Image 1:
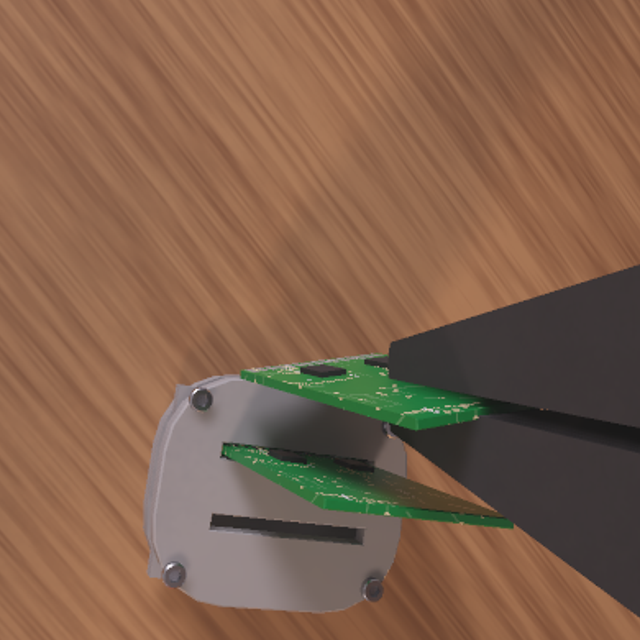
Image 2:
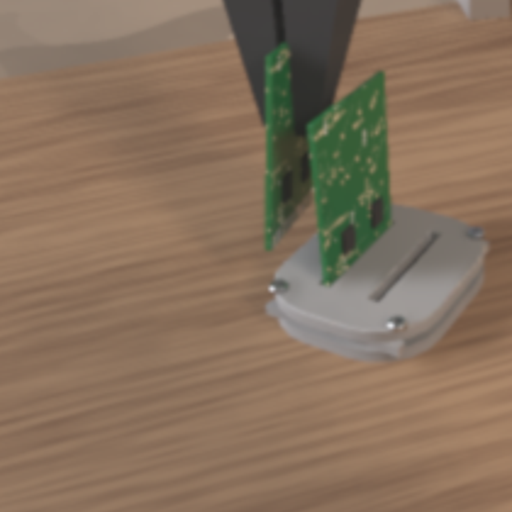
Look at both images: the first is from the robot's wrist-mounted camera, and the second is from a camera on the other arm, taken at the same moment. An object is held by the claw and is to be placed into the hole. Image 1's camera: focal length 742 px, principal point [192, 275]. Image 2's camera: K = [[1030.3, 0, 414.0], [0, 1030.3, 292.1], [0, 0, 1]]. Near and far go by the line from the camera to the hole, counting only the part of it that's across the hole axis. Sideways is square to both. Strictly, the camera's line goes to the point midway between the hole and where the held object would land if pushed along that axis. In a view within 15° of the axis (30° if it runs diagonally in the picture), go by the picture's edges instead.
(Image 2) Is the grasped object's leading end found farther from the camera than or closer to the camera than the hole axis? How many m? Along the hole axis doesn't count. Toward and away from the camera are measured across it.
farther, 0.016 m

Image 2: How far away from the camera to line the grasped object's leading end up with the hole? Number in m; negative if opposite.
-0.016

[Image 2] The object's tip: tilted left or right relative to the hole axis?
left

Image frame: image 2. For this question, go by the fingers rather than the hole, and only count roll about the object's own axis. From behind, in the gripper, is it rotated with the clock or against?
against

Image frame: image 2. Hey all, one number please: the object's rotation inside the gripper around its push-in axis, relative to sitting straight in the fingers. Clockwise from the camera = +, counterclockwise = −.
-5°

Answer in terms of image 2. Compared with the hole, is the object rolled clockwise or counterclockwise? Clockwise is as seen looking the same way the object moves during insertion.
counterclockwise

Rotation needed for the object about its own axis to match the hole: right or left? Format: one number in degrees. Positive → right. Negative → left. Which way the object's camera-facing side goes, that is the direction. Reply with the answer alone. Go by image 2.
-14

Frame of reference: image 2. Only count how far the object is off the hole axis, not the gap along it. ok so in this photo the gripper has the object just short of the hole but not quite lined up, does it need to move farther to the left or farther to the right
farther to the right

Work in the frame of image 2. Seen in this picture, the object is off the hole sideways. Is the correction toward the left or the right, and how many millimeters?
Toward the right, 28 mm

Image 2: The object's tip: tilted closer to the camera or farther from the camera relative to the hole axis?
closer

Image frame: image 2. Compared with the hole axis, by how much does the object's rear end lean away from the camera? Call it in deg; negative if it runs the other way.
6

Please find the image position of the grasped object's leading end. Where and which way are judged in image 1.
[311, 365]

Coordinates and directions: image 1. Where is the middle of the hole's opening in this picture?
[290, 529]

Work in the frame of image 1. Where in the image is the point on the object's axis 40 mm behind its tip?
[461, 398]

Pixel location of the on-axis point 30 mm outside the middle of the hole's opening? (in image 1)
[366, 581]

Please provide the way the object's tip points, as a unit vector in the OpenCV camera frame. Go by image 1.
[-0.40, -0.01, 0.92]

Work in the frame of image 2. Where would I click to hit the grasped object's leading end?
[290, 224]

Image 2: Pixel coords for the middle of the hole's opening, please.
[405, 264]

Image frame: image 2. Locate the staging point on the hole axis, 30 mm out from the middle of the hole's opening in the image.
[401, 158]

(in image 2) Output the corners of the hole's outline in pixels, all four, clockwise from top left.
[431, 230], [441, 233], [378, 301], [367, 298]

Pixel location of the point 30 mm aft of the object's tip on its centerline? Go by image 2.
[292, 114]

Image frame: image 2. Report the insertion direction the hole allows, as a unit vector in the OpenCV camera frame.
[0.03, 0.80, 0.59]

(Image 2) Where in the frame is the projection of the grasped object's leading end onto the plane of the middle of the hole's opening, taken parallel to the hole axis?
[291, 237]

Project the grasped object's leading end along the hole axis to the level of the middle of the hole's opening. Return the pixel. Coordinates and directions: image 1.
[302, 364]
